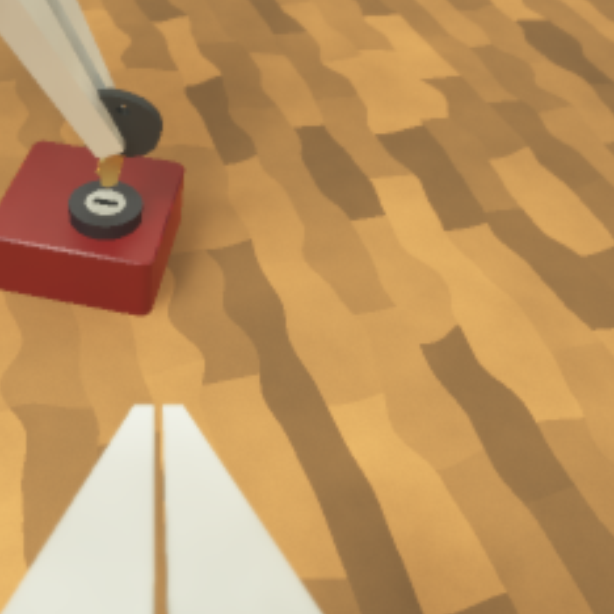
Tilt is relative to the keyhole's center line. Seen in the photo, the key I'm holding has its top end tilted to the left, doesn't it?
No
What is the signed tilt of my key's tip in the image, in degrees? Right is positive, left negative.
-8.7°
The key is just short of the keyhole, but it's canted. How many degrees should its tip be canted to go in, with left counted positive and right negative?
-8.7°
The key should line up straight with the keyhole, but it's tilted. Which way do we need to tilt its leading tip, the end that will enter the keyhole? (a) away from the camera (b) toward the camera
b
